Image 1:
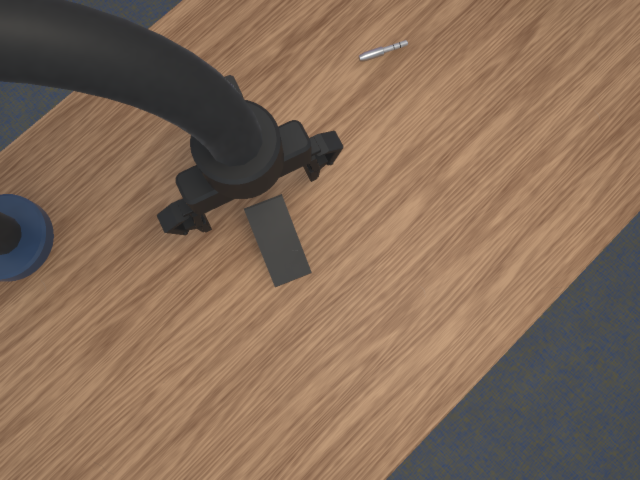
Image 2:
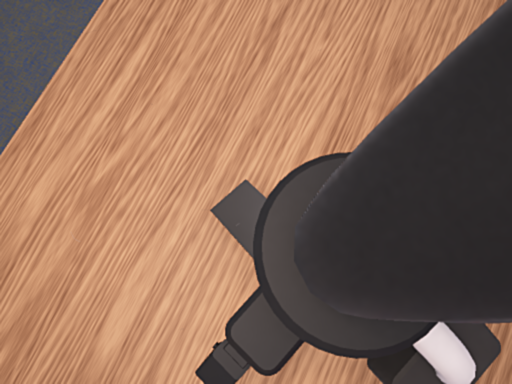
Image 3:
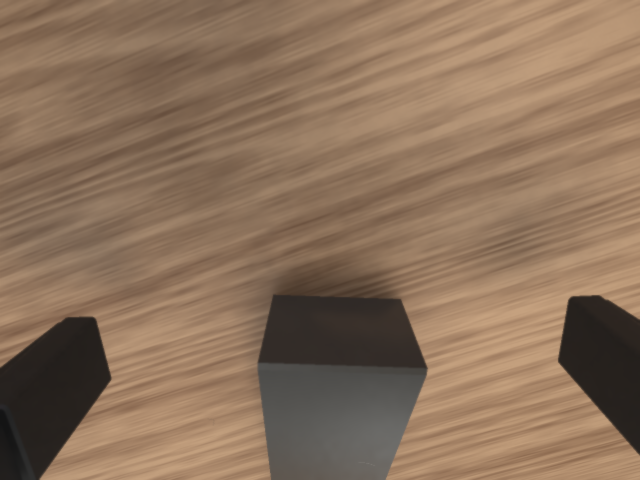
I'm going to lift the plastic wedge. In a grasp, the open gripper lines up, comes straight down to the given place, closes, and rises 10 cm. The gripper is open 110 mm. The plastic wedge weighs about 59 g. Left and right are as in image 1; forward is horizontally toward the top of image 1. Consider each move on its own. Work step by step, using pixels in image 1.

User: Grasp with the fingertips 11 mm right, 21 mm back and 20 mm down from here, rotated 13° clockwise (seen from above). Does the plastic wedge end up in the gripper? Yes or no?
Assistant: Open fingertips: [218, 234] and [322, 210]
Their height above the table: 13 mm
Way in: clear.
The fingers overlap it by 20 mm from their tips.
Width at the pads: 43 mm
Once gripped, the pads press on it about 10° from head-on.
Weight: about 59 g
Center of mass: [274, 232], 11 mm horizontally from the middle of where it's gripped
The pads can hold that.
Answer: Yes

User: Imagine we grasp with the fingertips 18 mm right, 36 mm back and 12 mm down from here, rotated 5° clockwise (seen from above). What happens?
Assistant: Open fingertips: [225, 254] and [326, 216]
Their height above the table: 22 mm
Way in: clear.
The fingers overlap it by 4 mm from their tips.
Width at the pads: 40 mm
Once gripped, the pads press on it head-on.
Weight: about 59 g
Center of mass: [274, 232], 2 mm horizontally from the middle of where it's gripped
The pads can hold that.
Answer: It's held firmly, and lifts cleanly.

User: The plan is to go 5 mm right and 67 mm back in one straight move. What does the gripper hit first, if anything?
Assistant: Path of the gripper's tip: [258, 197] to [261, 263]
Height above the table: 33 mm to 33 mm
Nothing is in the way.
Answer: Nothing
